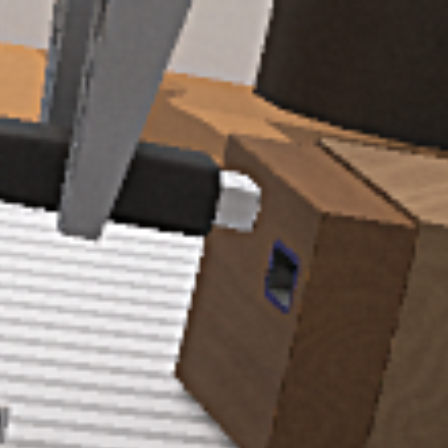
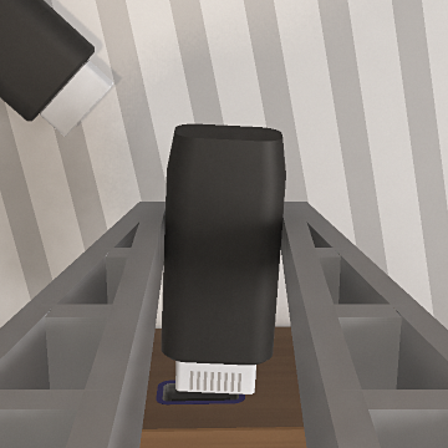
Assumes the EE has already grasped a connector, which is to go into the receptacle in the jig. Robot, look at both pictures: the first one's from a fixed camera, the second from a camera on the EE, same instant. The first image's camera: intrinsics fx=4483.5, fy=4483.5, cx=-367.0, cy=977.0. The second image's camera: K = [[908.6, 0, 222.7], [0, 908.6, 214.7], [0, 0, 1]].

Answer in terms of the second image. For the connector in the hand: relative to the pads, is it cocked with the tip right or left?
Left
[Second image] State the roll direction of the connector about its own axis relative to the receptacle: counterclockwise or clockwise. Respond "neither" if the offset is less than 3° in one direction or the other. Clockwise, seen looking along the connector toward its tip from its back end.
neither
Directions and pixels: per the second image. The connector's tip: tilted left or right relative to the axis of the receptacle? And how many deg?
Left, 3.9°
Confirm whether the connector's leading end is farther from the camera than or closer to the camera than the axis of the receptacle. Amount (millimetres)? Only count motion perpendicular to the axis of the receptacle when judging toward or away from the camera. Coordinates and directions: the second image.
Closer, 9.8 mm
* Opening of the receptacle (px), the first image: (281, 276)
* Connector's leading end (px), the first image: (250, 203)
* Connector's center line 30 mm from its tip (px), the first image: (57, 169)
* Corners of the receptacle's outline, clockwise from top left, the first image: (275, 245), (298, 265), (287, 308), (265, 287)
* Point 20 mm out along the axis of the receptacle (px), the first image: (155, 256)
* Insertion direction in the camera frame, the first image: [0.98, 0.13, 0.17]
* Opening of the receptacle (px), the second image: (200, 391)
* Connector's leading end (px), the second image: (215, 384)
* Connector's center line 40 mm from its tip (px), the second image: (227, 155)
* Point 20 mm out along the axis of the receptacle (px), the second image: (198, 290)
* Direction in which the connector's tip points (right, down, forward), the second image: [-0.05, 0.95, 0.31]
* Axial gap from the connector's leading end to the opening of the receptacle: 6.7 mm
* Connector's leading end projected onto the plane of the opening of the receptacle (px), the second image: (215, 419)
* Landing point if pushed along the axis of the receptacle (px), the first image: (291, 210)
